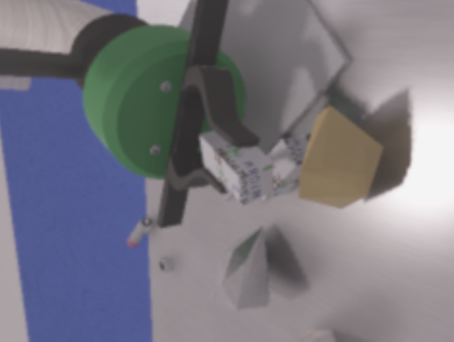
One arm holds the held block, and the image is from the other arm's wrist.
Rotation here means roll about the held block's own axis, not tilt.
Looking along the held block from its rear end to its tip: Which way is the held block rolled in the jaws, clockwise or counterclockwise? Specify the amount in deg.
20.0 degrees clockwise
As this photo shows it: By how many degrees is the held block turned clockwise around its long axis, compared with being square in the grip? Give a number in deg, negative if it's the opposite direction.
-20.0
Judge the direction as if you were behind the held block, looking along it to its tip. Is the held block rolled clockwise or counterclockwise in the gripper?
clockwise
